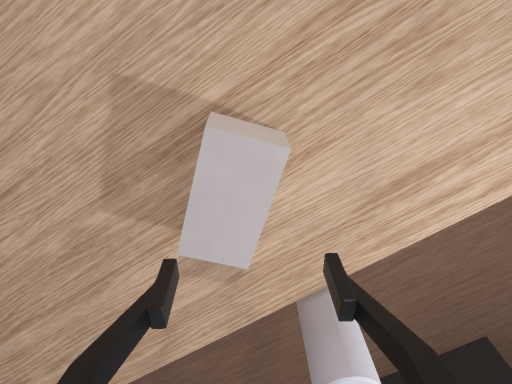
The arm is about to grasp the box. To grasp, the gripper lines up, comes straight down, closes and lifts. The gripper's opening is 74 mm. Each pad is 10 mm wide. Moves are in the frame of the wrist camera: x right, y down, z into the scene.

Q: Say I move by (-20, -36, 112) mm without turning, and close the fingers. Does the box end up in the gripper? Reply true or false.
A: true
